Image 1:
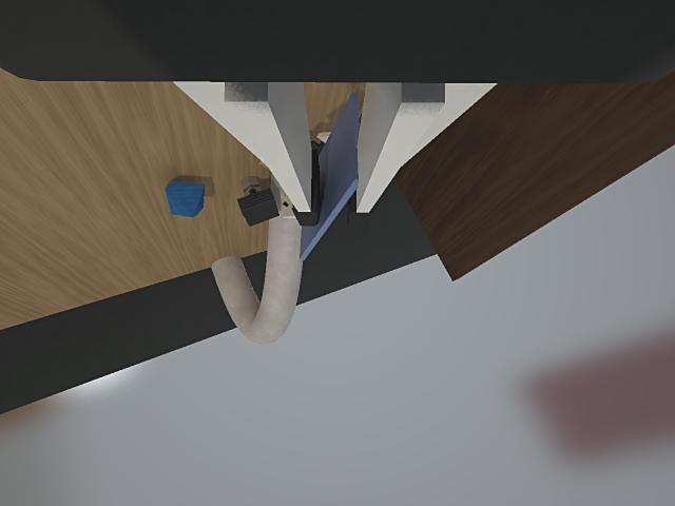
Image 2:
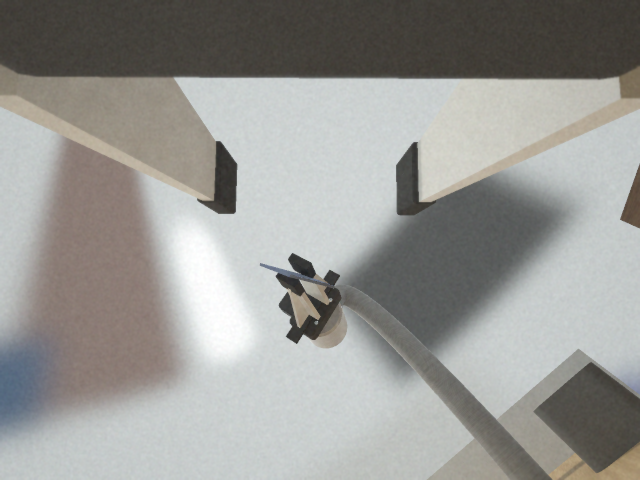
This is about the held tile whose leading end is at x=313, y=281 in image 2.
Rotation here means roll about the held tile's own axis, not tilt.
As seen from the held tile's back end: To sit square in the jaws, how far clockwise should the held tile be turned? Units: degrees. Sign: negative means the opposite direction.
-23
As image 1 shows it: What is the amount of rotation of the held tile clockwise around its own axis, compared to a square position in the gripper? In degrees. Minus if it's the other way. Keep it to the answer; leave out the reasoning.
23
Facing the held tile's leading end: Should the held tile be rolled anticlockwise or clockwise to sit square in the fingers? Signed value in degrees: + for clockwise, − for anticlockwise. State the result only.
23
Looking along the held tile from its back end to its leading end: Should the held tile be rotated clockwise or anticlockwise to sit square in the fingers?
anticlockwise
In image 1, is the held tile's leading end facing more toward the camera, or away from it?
away
